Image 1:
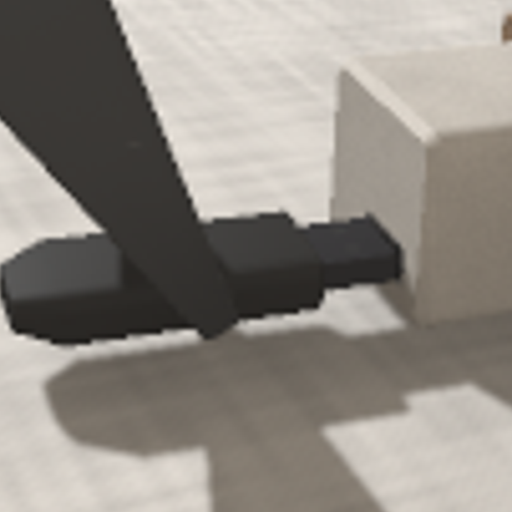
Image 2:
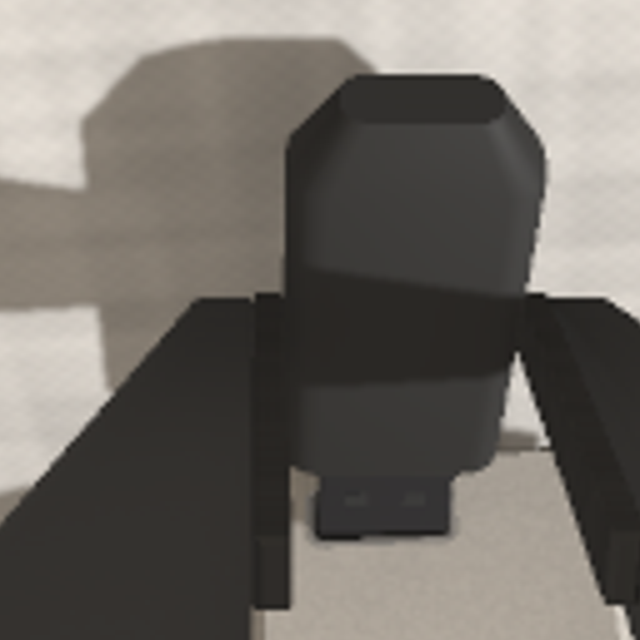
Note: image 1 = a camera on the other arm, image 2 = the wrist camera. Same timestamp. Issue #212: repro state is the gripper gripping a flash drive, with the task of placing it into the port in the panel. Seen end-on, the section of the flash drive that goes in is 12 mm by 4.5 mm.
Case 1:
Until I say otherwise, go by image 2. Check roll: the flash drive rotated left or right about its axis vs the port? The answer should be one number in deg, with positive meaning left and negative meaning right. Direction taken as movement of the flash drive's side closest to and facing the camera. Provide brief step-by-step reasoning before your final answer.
Across its tip, its midline runs from (316, 513) to (444, 512)
Matched to the port, that would run from (316, 514) to (444, 511)
So it's rolled about 1° left
=> 1
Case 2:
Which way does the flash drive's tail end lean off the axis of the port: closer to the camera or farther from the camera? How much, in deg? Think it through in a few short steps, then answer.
If it were straight, the flash drive would be seen about 33° from end-on
It's seen about 33° from end-on
Its tail end leans 33 - 33 = 0°
=> 0°
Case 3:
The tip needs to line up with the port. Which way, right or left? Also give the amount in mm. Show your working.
Tip at (380, 513), port at (381, 515)
Gap along the axis ≈ 0.4 mm
Pushed straight in, it lands at (380, 515)
Its miss has a component of 0.6 px left
Scale that way ≈ 10.69 px/mm
Offset = 0.6 / 10.69 = 0.1 mm
=> 0.1 mm right
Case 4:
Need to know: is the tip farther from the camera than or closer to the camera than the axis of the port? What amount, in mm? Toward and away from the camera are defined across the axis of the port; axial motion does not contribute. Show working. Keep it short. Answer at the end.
Image 2: tip at (380, 513), port at (381, 515)
Image 1: tip at (382, 248), port at (384, 248)
Let g be the gap along the axis, d the offset away from image 2's camera, and s the offset to the right in image 2
s ≈ -0.1 mm
In image 2 it looks 0.2 mm out along the axis: 0.54 g + 0.84 d = 0.2
In image 1 it looks 0.3 mm out along the axis: 0.92 g + 0.22 d + 0.31 s = 0.3
Solving: g = 0.4 mm, d = 0.0 mm
=> 0.0 mm
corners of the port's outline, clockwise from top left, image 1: (368, 213), (403, 251), (401, 284), (366, 244)
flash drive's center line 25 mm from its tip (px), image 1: (214, 270)
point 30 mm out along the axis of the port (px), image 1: (182, 277)
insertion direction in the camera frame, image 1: [0.90, -0.10, 0.43]
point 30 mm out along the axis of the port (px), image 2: (390, 313)
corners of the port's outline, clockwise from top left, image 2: (312, 494), (446, 489), (451, 536), (314, 541)
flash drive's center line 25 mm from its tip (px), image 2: (398, 348)
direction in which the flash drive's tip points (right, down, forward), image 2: [0.00, 0.67, 0.74]
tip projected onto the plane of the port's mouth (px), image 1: (384, 248)
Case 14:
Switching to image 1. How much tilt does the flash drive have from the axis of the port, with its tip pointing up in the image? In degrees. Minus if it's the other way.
-1
